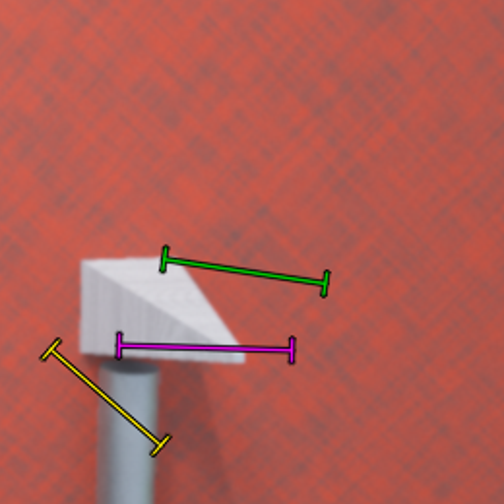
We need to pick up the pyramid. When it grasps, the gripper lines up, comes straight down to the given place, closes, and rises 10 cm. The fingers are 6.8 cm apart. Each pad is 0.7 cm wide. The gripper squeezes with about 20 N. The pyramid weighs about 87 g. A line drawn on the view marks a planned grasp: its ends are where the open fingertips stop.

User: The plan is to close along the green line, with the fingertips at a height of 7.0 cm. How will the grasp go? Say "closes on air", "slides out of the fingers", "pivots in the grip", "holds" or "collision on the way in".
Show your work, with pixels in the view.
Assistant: Open fingertips: (164, 259) and (325, 283)
Way in: clear.
Between the pads: nothing. They close 1.4 cm to the side of it.
Answer: closes on air
